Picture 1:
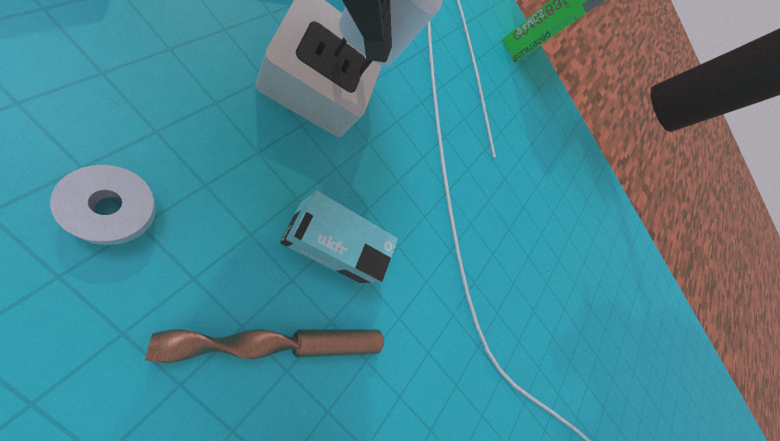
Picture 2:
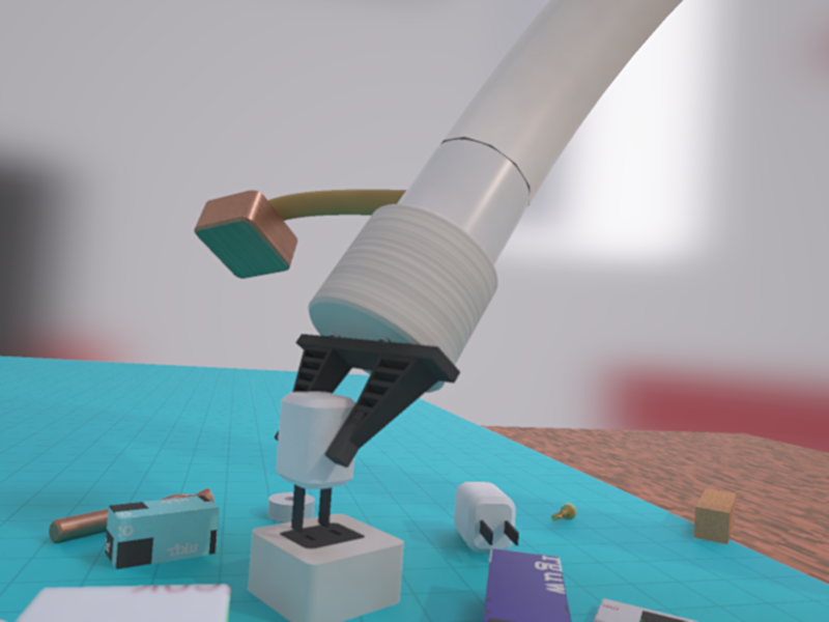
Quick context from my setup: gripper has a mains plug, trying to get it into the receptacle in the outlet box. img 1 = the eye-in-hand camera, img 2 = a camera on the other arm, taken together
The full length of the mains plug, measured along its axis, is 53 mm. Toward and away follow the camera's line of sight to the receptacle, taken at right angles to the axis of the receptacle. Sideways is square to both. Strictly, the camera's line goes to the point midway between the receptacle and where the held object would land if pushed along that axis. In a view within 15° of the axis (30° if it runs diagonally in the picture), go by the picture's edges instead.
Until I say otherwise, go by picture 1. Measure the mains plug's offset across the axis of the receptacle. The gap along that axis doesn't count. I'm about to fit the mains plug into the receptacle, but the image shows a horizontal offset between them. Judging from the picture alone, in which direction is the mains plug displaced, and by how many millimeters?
Right, 6.4 mm.
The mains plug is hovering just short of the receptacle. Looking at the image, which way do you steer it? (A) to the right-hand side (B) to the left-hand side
B
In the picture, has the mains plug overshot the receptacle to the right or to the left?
It has overshot to the right.
